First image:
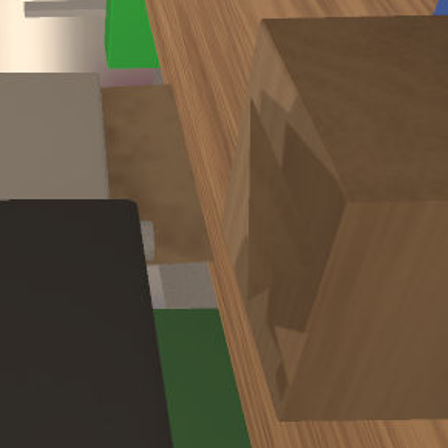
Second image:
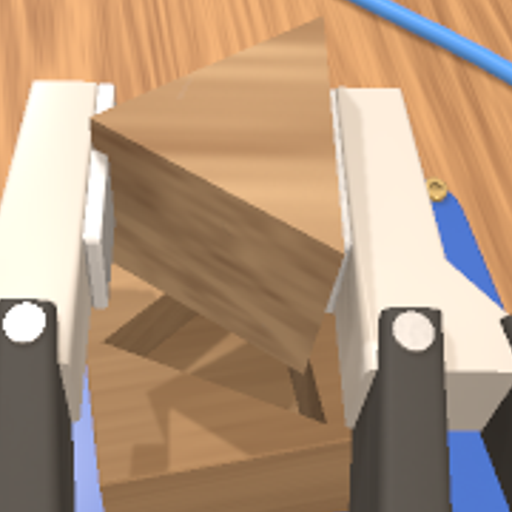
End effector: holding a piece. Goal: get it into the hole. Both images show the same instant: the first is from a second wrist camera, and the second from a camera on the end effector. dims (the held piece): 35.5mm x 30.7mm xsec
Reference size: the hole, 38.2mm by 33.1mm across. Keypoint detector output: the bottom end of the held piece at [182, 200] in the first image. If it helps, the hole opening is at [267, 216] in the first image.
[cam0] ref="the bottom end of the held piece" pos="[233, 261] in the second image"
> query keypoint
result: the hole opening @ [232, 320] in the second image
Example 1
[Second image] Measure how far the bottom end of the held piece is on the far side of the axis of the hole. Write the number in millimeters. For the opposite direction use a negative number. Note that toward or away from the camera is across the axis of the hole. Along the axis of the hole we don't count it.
4
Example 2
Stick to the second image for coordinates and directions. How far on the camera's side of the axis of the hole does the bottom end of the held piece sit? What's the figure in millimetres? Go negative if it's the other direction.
-4
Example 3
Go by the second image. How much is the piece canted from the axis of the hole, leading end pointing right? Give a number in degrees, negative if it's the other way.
-1
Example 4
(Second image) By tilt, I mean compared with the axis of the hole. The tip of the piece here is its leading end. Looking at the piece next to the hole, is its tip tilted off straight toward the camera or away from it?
Its tip is tilted off away from the camera.
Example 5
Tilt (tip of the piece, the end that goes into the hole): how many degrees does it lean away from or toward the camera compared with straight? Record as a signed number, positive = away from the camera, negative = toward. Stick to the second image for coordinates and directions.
2°
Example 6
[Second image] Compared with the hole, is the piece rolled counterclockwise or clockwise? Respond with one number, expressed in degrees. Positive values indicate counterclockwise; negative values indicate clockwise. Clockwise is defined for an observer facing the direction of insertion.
-11
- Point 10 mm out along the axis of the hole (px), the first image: [207, 217]
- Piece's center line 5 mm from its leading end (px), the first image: [153, 201]
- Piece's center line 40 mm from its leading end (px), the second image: [251, 123]
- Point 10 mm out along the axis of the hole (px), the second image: [236, 294]
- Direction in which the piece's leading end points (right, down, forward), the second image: [-0.02, 0.62, 0.79]
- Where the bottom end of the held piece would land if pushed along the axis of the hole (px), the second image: [228, 298]
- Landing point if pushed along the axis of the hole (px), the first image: [262, 199]
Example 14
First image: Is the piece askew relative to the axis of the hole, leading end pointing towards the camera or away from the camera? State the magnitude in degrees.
Away, 1°
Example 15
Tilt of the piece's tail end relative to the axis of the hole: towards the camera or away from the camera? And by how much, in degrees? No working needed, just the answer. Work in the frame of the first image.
Towards, 1°
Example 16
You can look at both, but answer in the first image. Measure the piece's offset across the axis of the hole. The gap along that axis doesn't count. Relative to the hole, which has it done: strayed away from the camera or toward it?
away
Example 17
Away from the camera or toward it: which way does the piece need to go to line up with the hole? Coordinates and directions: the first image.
toward
